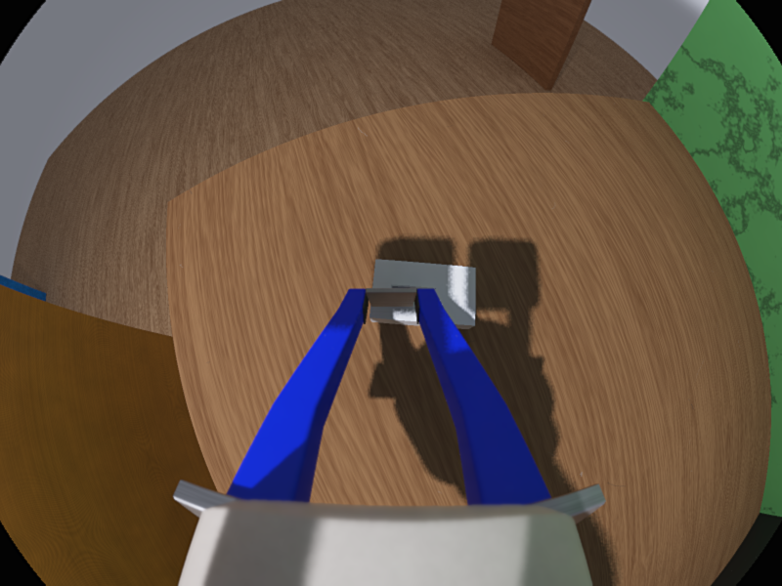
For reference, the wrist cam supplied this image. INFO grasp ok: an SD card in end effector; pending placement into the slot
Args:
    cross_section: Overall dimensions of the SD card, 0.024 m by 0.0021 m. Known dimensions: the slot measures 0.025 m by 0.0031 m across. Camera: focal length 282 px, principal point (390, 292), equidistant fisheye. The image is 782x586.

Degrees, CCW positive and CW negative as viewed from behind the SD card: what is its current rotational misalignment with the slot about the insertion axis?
5°
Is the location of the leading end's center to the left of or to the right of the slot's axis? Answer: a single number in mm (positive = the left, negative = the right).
12.6
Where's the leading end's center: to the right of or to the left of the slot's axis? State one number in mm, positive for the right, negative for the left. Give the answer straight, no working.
-12.6
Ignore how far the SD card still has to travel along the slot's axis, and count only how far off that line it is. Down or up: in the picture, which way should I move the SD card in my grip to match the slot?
up
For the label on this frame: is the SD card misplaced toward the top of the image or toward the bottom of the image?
Bottom
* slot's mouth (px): (413, 289)
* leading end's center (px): (392, 305)
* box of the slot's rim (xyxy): [392, 285, 434, 294]
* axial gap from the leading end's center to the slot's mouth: 0.2 mm
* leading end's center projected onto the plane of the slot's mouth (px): (392, 305)
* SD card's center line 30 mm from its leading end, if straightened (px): (391, 291)
